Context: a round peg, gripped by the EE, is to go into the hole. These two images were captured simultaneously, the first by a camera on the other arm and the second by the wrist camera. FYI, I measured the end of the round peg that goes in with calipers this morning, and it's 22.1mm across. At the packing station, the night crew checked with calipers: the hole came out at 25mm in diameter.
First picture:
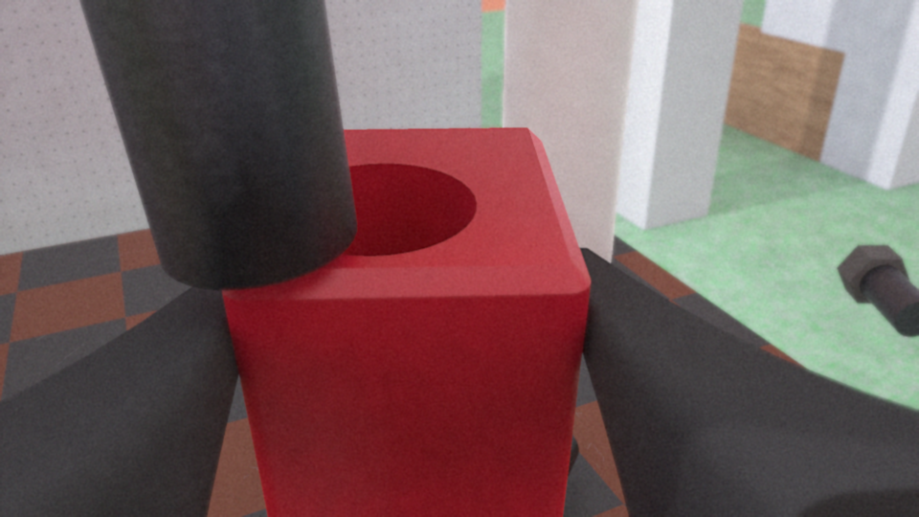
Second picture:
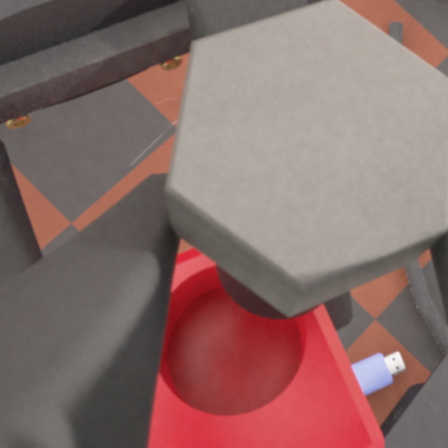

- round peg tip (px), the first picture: (260, 237)
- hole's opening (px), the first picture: (378, 204)
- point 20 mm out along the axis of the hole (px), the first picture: (368, 45)
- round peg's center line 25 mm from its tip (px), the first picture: (210, 12)
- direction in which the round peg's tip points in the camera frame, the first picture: [0.06, 0.86, 0.51]
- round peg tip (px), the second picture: (280, 255)
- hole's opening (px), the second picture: (230, 337)
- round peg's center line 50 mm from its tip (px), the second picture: (315, 148)
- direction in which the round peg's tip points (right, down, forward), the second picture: [-0.19, 0.34, 0.92]
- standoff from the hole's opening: 1 mm
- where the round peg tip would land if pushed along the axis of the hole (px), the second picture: (280, 256)
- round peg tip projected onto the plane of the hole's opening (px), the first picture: (261, 243)
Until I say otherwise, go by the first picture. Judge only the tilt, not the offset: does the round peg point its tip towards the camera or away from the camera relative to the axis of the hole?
towards
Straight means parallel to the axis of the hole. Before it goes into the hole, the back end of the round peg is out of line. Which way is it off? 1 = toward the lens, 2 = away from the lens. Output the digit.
2
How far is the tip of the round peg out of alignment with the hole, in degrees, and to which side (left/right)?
3 degrees, right
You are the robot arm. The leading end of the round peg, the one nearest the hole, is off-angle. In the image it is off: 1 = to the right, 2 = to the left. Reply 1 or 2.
1
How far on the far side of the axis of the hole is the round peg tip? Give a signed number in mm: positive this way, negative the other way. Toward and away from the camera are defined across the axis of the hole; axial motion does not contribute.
-7
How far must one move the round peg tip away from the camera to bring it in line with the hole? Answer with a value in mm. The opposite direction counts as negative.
+7
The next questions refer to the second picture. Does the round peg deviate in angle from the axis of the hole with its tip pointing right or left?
left
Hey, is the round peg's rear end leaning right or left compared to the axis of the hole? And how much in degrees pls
right, 4°
